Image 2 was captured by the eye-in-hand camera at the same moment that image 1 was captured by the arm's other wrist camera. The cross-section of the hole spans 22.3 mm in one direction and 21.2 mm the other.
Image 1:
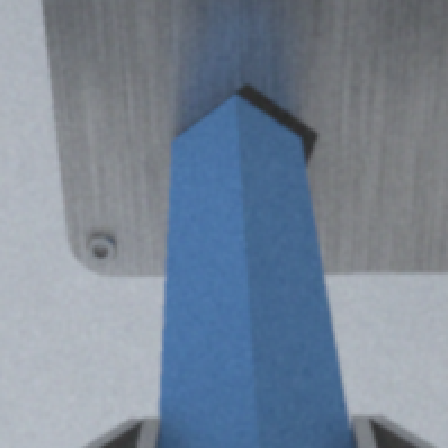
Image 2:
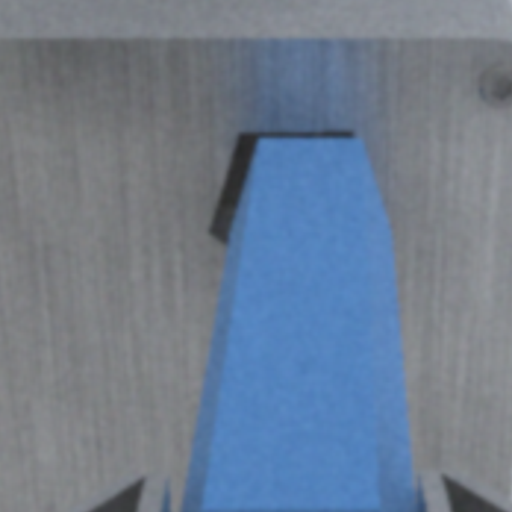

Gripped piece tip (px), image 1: (236, 159)
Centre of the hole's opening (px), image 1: (248, 157)
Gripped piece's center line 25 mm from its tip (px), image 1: (241, 232)
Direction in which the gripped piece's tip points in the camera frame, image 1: [-0.04, -0.62, 0.79]
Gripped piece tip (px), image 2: (310, 206)
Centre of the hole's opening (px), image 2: (296, 206)
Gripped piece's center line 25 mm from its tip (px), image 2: (307, 281)
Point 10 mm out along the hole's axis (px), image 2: (296, 237)
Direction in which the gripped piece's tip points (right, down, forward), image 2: [0.02, -0.51, 0.86]
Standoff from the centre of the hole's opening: 0.6 mm
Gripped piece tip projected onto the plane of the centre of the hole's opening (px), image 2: (310, 205)
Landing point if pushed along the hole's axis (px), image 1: (236, 158)
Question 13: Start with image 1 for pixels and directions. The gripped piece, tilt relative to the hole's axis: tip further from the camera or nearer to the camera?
Nearer
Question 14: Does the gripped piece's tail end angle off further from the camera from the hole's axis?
Yes
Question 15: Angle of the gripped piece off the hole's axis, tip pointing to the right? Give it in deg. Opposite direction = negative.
-1
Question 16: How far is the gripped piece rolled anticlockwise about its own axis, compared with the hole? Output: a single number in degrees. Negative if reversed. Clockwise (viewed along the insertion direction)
0
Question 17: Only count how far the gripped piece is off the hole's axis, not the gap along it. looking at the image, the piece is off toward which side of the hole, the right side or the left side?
the left side
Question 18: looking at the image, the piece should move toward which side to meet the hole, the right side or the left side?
the right side
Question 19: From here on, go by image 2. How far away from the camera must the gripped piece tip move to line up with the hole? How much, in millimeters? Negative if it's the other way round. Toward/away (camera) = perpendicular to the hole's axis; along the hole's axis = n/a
0.2
